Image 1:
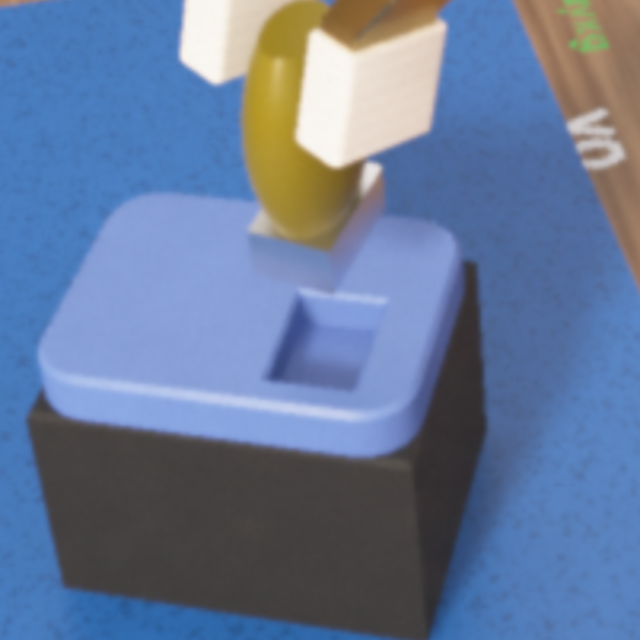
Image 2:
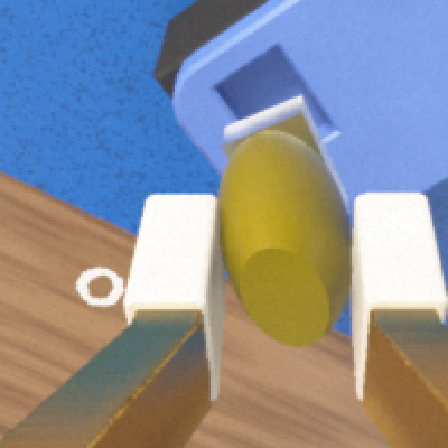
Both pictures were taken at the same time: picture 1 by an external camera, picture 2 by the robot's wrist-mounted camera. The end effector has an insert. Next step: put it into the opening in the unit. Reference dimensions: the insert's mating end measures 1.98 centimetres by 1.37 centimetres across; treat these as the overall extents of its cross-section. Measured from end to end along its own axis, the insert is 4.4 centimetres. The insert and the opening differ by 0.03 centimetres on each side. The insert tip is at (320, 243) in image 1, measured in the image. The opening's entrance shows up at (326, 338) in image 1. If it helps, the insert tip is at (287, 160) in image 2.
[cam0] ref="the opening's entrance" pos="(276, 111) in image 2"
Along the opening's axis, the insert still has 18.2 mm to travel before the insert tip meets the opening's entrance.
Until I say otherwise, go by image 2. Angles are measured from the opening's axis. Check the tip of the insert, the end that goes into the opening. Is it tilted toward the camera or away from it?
Away from it

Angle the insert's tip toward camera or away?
toward

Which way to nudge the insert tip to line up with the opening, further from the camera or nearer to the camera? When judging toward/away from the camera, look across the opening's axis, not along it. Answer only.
nearer

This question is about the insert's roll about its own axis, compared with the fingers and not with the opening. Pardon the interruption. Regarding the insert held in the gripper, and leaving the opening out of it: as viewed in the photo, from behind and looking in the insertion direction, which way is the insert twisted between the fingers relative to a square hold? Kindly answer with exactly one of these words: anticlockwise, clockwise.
anticlockwise

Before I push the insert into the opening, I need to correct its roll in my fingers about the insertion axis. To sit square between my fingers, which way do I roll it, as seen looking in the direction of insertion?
Clockwise

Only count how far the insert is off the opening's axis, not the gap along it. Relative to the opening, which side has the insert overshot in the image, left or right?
Right

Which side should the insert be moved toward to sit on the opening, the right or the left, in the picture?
left

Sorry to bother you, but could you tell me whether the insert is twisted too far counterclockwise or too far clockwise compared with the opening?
Clockwise

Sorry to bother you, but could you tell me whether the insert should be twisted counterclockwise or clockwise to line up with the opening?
Counterclockwise
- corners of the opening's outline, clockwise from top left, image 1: (300, 291), (384, 301), (353, 388), (265, 377)
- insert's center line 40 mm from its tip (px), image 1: (297, 47)
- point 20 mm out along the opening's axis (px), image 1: (315, 242)
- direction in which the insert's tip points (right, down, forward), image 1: [0.07, 0.79, 0.62]
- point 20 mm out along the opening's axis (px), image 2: (282, 155)
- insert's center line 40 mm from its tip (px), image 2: (285, 283)
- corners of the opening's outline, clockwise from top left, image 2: (214, 89), (278, 46), (337, 131), (275, 170)
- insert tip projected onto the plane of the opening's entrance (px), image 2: (282, 119)
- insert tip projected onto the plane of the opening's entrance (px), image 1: (330, 330)
